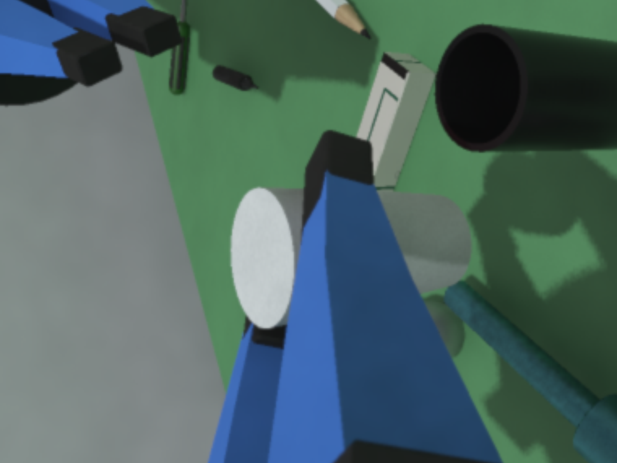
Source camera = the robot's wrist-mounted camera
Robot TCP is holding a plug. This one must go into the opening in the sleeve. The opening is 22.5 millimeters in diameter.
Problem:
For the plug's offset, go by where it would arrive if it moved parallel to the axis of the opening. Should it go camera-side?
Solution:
Yes.
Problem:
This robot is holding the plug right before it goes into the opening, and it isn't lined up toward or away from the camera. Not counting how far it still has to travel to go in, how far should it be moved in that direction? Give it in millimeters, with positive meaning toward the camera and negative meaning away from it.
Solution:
+8.8 mm
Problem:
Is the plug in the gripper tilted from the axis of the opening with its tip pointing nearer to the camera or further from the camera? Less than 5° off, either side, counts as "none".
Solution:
none
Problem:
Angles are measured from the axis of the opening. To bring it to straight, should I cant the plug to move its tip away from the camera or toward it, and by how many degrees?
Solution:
Tip toward the camera, 2°
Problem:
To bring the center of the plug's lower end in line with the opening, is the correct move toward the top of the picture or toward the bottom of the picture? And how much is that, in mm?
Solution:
up, 30.7 mm
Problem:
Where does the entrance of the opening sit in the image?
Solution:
(477, 88)
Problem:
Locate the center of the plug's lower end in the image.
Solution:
(438, 240)
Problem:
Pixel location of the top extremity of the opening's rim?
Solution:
(474, 33)
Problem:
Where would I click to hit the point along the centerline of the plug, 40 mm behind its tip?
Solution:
(265, 256)
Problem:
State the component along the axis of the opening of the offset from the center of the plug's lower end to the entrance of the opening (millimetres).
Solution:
4.3 mm
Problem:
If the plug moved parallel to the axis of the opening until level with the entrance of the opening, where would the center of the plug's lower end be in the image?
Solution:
(453, 238)
